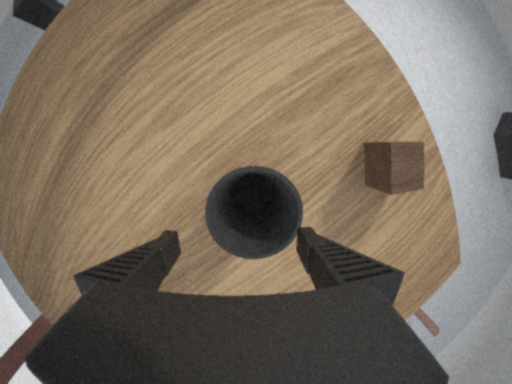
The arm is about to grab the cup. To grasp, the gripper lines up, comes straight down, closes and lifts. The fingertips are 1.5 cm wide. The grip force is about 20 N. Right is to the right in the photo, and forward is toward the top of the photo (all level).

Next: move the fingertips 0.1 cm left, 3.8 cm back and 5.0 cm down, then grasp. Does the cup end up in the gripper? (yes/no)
no

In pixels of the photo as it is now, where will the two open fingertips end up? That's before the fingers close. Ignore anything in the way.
[200, 255] and [281, 253]

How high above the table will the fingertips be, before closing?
6.6 cm
